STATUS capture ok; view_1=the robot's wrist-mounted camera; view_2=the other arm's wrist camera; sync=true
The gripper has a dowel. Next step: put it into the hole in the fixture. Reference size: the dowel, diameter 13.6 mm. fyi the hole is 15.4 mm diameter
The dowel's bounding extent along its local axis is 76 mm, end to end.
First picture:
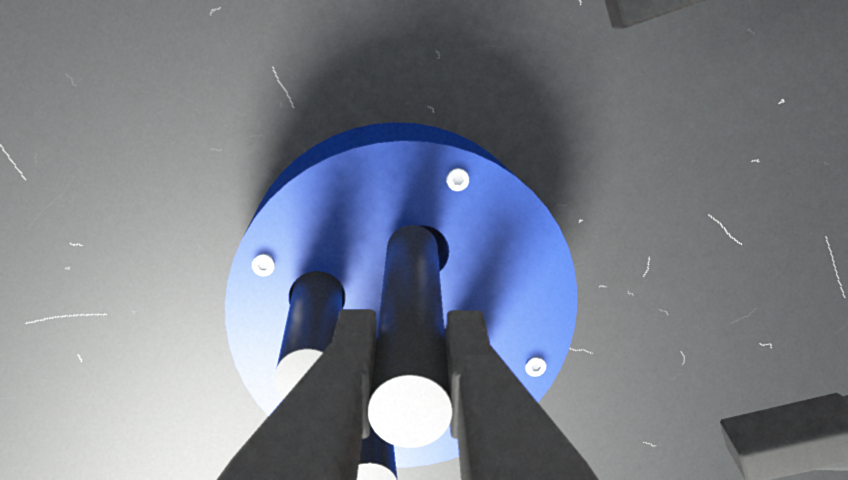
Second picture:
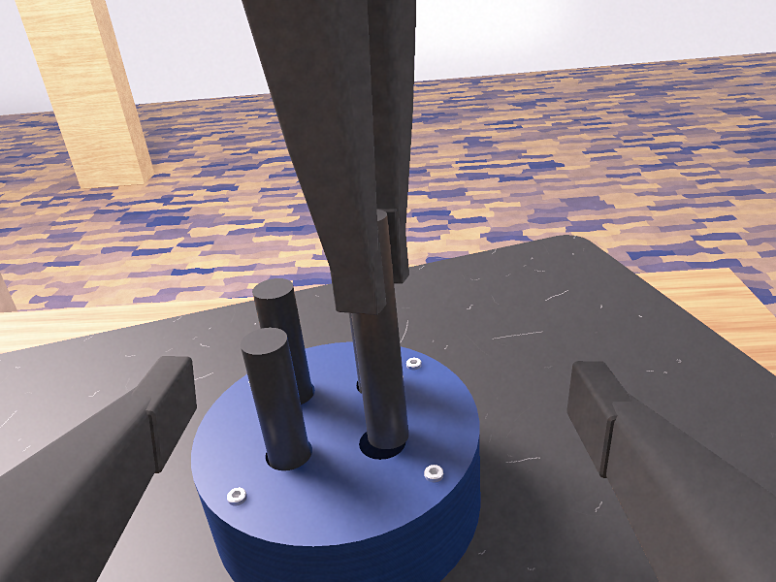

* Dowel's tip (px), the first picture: (412, 249)
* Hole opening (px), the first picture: (420, 252)
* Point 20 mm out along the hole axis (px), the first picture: (429, 278)
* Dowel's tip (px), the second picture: (388, 435)
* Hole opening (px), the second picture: (382, 442)
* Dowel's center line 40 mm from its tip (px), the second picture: (376, 328)
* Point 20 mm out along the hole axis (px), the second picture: (376, 394)
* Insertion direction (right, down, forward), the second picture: [0.08, 0.86, 0.50]
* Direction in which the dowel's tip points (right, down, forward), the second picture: [0.09, 0.91, 0.41]
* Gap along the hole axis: 0.8 mm
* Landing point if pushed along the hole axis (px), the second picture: (388, 437)
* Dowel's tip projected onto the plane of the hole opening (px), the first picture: (411, 248)
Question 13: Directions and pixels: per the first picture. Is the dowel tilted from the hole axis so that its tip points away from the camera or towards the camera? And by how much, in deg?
Towards, 1°
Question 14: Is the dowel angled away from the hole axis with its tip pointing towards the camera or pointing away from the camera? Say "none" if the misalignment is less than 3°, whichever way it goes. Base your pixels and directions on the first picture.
none
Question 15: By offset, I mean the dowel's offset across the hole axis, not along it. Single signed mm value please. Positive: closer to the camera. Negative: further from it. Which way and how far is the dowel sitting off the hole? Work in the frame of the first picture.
1.9
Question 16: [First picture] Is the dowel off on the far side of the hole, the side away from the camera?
No
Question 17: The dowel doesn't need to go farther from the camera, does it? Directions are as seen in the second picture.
No, it doesn't.
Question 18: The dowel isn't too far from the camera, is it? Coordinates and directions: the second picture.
Yes, it is.
